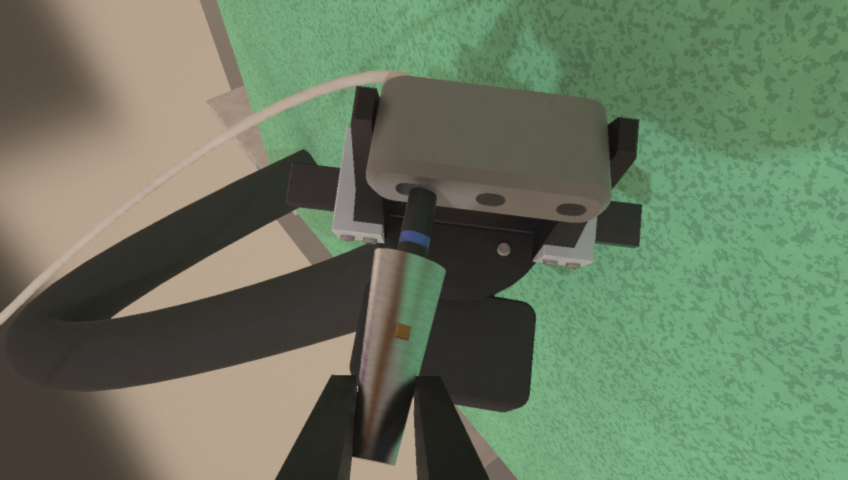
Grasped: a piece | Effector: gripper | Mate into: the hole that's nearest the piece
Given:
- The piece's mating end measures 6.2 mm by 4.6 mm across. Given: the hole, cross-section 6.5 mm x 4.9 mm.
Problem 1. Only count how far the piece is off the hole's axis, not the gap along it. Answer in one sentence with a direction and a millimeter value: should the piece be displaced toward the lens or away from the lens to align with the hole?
It should be displaced 1.1 mm away from the lens.
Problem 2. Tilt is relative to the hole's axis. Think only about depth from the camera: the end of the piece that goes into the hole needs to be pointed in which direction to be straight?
Away from the camera
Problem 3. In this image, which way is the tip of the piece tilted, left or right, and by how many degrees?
Right, 3.0 degrees
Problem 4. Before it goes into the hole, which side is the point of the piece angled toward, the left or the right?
It's angled toward the right.
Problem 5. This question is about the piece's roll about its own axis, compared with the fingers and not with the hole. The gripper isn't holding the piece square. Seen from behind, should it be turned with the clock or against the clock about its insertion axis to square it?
It should be turned against the clock.
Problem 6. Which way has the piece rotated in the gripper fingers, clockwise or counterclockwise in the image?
Clockwise
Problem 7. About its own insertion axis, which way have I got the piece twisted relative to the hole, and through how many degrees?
Clockwise, through 20.3 degrees.
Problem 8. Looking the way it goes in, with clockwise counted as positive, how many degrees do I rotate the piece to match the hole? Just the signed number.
-20.3
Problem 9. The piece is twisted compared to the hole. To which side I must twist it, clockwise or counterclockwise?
Counterclockwise
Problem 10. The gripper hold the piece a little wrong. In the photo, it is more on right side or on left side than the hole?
Right side
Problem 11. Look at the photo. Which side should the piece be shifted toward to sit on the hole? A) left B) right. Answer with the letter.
A
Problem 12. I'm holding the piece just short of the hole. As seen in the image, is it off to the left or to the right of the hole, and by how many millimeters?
To the right, 3.0 mm
